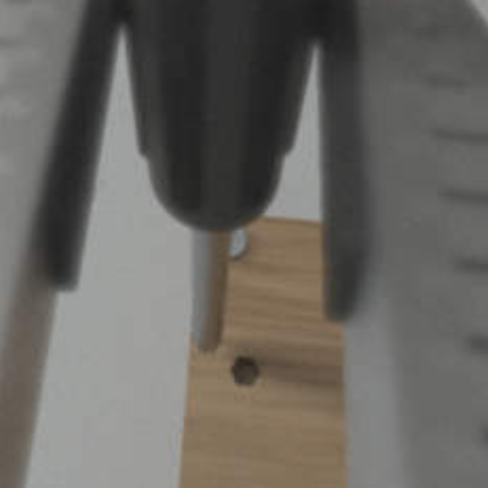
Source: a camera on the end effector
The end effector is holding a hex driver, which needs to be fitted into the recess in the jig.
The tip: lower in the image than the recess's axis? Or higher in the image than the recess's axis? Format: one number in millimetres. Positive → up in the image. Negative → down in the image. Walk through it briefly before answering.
Tip at (207, 339), recess at (245, 371)
Gap along the axis ≈ 9.9 mm
Pushed straight in, it lands at (205, 352)
Its miss has a component of 19.4 px up in the image
Scale that way ≈ 6.44 px/mm
Offset = 19.4 / 6.44 = 3.0 mm
Answer: 3.0
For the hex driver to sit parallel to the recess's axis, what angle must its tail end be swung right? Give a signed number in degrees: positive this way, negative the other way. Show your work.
Tip at (207, 339)
50 mm back along its center line: (210, 254)
If it were straight, that would be at (217, 247)
The difference has a component of 6.9 px left
At about 8.2 px/mm, that's 6.9 / 8.2 = 0.8 mm
Its tail end leans asin(0.8 / 50) = 1° that way, so its tip points right
Answer: 1
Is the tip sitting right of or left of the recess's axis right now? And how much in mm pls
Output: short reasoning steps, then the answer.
Tip at (207, 339), recess at (245, 371)
Gap along the axis ≈ 9.9 mm
Pushed straight in, it lands at (205, 352)
Its miss has a component of 38.3 px left
Scale that way ≈ 6.01 px/mm
Offset = 38.3 / 6.01 = 6.4 mm
Answer: left, 6.4 mm
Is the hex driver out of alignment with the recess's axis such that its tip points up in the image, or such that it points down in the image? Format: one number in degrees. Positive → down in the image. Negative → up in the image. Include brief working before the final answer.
Tip at (207, 339)
50 mm back along its center line: (210, 254)
If it were straight, that would be at (217, 247)
The difference has a component of 6.8 px down in the image
At about 8.32 px/mm, that's 6.8 / 8.32 = 0.8 mm
Its tail end leans asin(0.8 / 50) = 1° that way, so its tip points up in the image
Answer: -1
